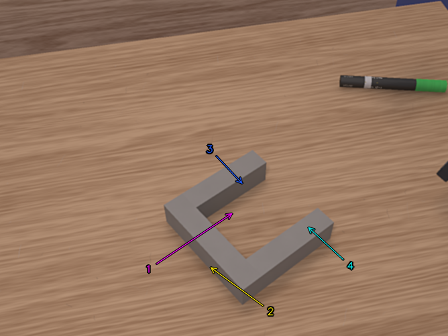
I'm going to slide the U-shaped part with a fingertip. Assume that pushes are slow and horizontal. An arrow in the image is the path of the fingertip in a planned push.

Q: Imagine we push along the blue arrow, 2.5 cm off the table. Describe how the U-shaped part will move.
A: It slides, and turns clockwise by about 10° (seen from above).
